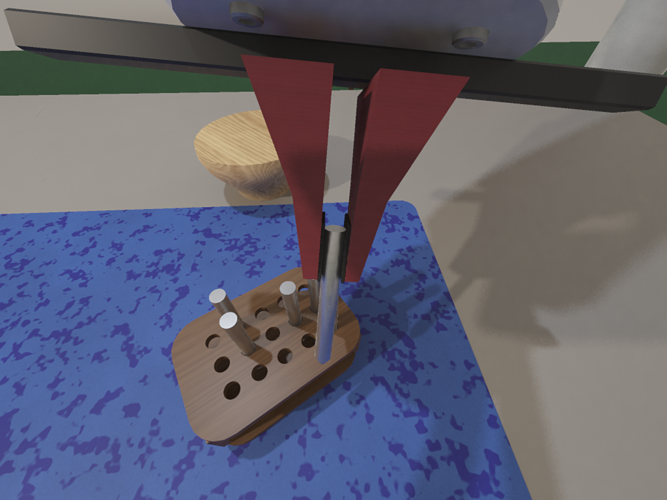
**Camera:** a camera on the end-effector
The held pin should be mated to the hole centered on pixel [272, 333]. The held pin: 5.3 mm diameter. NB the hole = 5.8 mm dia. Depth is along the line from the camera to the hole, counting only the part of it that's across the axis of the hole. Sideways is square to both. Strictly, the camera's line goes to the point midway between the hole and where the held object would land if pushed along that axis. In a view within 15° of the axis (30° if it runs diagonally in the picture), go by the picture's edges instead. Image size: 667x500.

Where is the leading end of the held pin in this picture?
(322, 362)

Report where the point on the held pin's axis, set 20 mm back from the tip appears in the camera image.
(327, 312)

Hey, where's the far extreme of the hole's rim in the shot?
(271, 327)

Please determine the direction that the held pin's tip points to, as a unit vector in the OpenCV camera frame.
[-0.08, 0.91, 0.41]

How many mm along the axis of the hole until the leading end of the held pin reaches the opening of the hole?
11.6 mm

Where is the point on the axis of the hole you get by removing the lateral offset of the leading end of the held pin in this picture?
(267, 321)

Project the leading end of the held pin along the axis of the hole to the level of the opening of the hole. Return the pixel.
(322, 372)

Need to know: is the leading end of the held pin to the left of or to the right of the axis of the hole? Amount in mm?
right, 13.6 mm

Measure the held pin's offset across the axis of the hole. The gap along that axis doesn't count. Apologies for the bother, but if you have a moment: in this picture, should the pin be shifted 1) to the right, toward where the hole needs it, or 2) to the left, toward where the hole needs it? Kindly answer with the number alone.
2

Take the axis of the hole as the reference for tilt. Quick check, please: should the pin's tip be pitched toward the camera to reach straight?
No

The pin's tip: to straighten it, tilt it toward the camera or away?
Away, by 23°.

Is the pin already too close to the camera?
Yes

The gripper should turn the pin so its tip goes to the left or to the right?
So the tip goes to the right.

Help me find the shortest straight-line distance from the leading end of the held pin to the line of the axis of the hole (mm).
24.8 mm
